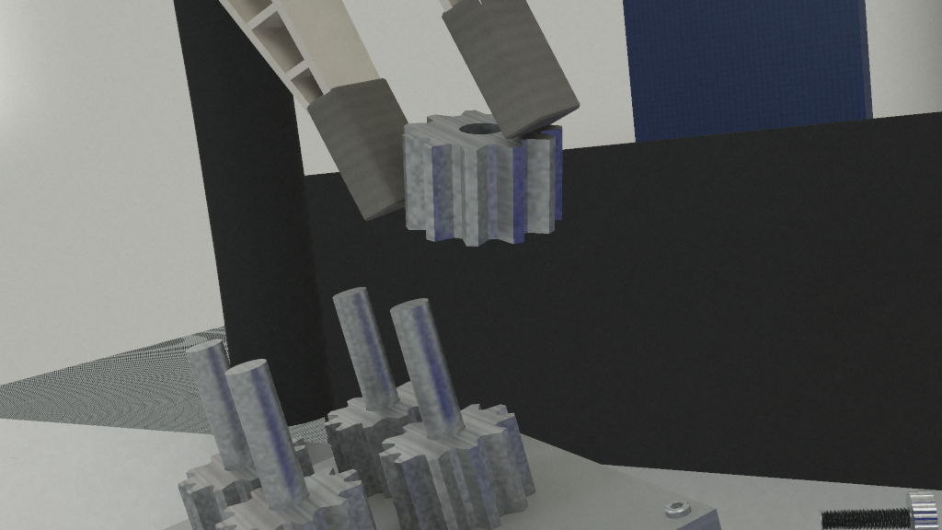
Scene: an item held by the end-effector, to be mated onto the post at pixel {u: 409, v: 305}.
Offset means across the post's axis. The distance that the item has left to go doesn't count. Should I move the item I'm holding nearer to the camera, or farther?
I should move it farther.
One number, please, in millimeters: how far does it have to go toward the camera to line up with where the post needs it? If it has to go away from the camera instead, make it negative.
-17 mm
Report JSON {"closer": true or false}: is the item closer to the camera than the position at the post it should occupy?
{"closer": true}
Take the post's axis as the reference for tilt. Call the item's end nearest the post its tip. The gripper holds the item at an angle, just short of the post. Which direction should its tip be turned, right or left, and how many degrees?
Right, 13 degrees
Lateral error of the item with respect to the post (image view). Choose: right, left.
Right
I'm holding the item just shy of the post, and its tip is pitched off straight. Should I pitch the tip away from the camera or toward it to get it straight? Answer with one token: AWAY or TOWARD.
TOWARD
